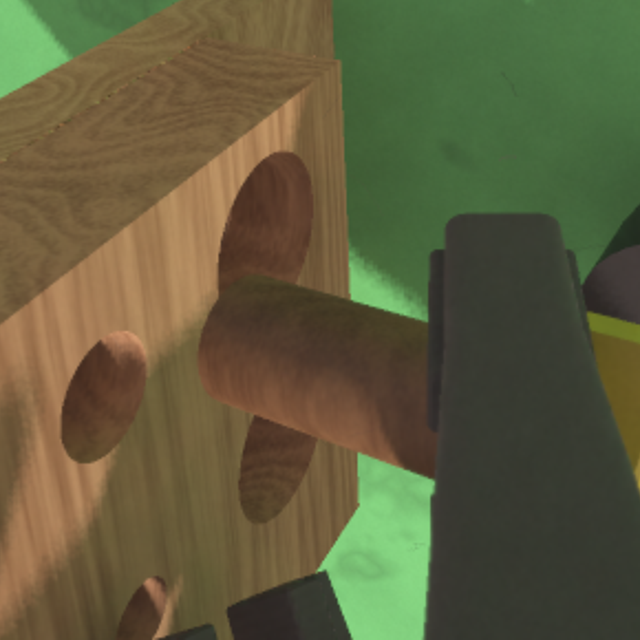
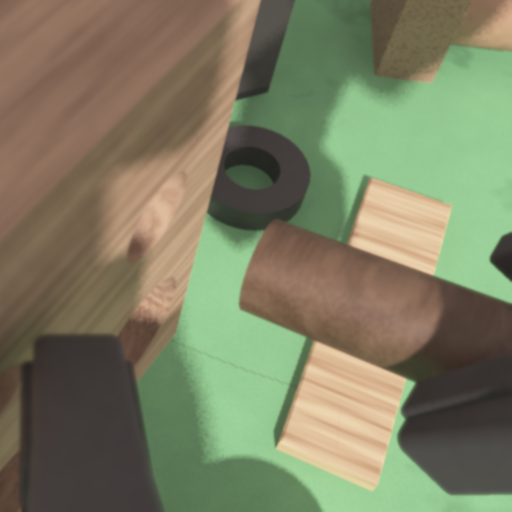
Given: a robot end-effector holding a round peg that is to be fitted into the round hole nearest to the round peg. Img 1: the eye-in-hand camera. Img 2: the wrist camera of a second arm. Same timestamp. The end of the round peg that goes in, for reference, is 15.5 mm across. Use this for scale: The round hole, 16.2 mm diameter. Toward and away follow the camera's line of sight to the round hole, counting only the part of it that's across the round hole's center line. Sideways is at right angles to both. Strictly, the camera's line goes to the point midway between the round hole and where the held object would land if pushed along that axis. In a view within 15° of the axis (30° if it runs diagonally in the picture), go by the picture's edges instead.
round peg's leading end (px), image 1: (243, 338)
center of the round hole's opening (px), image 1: (105, 396)
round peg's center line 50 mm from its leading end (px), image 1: (634, 464)
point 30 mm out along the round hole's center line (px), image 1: (324, 465)
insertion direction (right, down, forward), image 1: [-0.92, -0.17, 0.35]
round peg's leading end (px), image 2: (259, 265)
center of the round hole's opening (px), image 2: (157, 217)
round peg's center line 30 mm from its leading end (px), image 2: (457, 341)
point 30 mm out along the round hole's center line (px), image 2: (336, 324)
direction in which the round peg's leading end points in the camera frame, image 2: [-0.83, -0.34, 0.45]
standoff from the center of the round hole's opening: 15.2 mm
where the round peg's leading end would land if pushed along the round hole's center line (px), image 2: (178, 217)
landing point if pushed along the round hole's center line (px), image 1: (138, 308)

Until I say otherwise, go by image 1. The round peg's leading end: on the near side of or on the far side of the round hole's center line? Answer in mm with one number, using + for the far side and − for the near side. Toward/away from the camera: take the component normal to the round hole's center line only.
0.2

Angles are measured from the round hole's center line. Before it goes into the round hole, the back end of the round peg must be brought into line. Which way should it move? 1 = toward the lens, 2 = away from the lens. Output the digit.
2

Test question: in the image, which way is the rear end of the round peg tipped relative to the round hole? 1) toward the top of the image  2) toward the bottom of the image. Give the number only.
2

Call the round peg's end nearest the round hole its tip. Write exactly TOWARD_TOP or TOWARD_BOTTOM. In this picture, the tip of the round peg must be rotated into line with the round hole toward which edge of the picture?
TOWARD_BOTTOM

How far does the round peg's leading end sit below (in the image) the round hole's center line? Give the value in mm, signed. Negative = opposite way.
-11.0
